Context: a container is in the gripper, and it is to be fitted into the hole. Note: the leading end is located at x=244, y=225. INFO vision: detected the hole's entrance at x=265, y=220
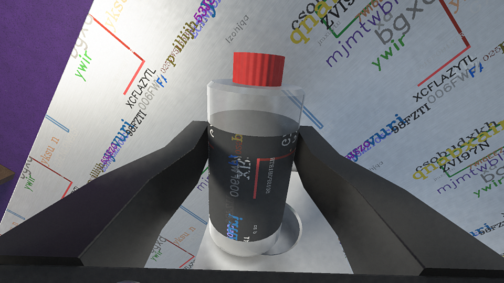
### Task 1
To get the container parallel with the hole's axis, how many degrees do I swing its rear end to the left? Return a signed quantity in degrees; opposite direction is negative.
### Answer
1.4

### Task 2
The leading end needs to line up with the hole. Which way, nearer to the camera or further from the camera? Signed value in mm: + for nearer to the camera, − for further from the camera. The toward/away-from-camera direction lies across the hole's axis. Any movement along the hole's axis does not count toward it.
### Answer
-6.9

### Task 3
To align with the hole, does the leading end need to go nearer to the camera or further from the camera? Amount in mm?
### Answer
Further, 6.9 mm

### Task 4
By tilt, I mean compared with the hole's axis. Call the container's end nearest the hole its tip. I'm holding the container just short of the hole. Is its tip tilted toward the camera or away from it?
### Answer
Toward the camera.

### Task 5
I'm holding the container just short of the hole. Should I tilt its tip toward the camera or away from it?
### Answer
Away from the camera.

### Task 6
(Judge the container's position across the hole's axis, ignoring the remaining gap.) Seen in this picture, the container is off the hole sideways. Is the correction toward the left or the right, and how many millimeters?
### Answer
Toward the right, 13.2 mm

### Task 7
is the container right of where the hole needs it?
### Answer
no
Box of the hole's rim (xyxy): [231, 196, 300, 252]
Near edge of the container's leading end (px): x=240, y=255
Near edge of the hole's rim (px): x=264, y=252
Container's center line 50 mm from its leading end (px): x=250, y=156
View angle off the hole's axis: 42.7°
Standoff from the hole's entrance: 1.1 mm
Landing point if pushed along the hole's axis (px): x=244, y=226
